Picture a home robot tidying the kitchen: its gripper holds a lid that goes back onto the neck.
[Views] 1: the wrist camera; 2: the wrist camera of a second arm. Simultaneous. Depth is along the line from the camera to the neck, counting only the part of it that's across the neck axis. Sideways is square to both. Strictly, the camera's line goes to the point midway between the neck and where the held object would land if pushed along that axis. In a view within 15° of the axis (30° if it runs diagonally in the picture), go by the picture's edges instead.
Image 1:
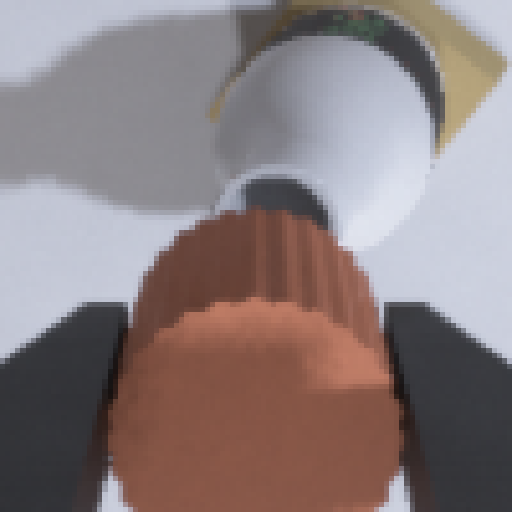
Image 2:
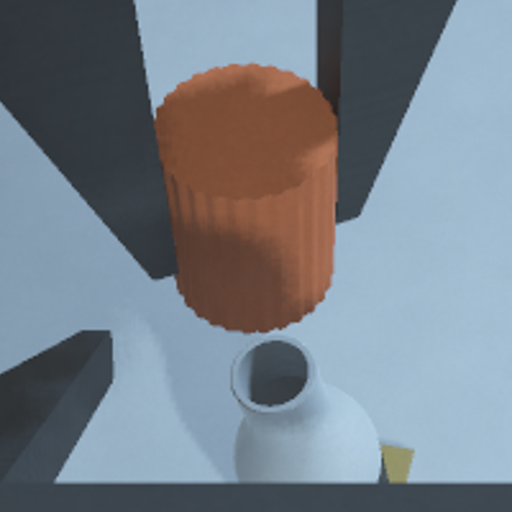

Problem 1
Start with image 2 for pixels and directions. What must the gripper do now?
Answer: Swing the lid's tail end 10° left and 2° to the near side, pivoting on its leading end. Shift the lid 3.2 mm left. Then guide it straight on.
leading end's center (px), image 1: [255, 326]
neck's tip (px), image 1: [275, 229]
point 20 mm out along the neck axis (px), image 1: [243, 286]
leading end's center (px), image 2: [254, 267]
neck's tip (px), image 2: [273, 373]
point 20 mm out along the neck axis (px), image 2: [249, 316]
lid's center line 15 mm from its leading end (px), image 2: [249, 198]
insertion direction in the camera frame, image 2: [0.11, 0.48, 0.87]
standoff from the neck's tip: 31.5 mm
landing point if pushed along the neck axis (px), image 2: [290, 364]
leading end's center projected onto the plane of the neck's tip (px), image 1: [305, 229]
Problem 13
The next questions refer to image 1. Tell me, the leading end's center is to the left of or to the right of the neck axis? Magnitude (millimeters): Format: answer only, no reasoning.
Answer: 2.8 mm right
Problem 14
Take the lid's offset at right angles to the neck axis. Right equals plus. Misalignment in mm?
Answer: 2.8 mm
